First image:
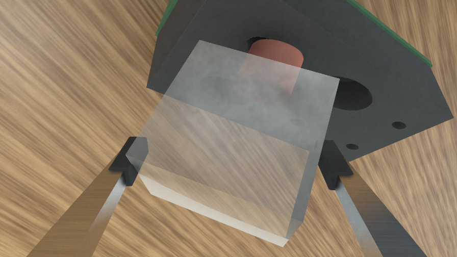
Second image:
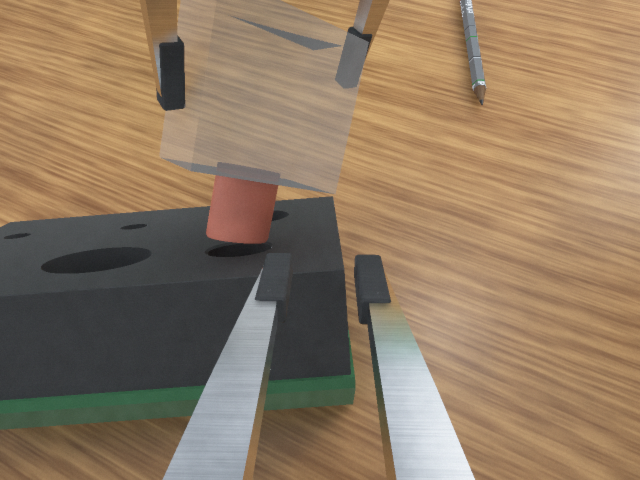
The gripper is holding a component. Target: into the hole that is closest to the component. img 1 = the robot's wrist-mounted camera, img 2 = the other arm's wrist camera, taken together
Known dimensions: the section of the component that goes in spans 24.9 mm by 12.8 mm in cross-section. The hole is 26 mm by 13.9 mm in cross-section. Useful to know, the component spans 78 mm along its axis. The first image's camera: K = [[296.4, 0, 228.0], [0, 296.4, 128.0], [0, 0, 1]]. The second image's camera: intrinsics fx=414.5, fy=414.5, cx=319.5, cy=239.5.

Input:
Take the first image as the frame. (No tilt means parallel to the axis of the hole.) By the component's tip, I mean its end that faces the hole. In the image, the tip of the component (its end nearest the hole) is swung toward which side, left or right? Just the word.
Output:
right
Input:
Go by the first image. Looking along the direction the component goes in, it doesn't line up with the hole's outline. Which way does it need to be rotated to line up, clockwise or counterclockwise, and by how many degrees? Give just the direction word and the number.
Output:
clockwise 33.7
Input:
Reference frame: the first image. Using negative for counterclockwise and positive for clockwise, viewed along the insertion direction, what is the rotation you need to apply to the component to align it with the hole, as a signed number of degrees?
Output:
+33.7°
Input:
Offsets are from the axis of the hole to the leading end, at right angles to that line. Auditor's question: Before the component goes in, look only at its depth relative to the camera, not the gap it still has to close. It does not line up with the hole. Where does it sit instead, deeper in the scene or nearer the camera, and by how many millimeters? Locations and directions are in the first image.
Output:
Nearer the camera, 7.5 mm
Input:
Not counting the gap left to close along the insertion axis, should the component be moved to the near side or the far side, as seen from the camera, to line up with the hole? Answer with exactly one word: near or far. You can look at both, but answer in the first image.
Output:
far
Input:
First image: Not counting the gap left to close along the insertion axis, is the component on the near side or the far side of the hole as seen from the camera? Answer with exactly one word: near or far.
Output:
near
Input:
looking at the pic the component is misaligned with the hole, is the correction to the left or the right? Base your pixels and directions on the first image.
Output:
to the left
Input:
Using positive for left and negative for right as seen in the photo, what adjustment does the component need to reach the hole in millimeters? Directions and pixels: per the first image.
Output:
+4.5 mm
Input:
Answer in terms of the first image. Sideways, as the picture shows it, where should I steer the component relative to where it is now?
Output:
Further left
